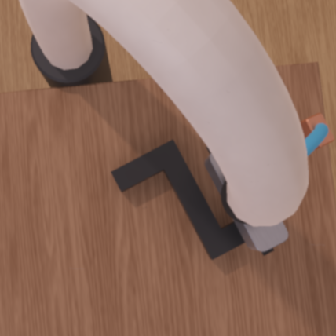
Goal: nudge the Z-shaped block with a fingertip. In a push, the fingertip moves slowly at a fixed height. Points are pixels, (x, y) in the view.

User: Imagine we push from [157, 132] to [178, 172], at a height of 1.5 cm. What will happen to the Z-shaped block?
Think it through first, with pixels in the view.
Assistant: In the view, it goes mostly down.
The center of mass is at [191, 199].
The push's line passes through the center of mass.
Pushing down, through the center of mass, slides it with almost no turn.
Answer: It slides along with almost no turn.
